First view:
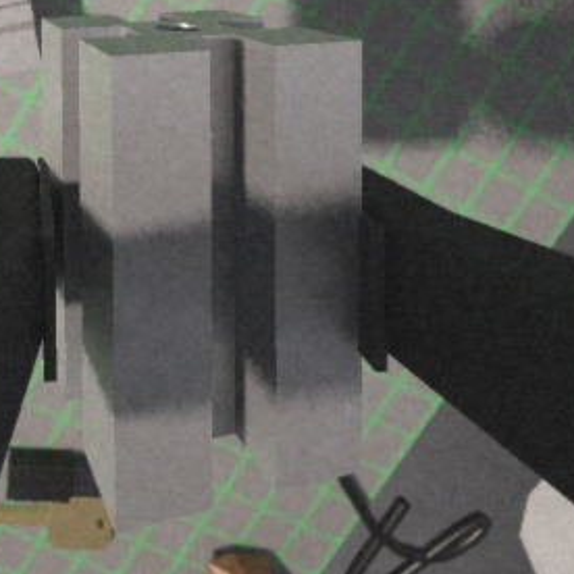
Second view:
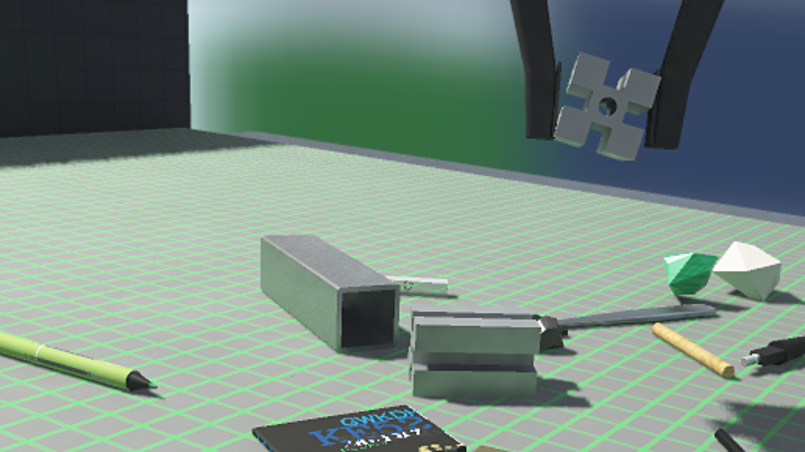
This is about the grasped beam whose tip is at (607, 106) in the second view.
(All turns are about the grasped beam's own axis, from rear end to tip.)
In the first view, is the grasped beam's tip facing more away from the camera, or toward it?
Away

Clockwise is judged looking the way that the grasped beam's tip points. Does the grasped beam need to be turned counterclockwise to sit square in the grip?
No

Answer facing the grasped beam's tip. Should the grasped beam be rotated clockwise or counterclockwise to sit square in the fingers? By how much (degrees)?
12° counterclockwise

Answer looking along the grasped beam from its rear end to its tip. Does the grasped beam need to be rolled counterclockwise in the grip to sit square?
No
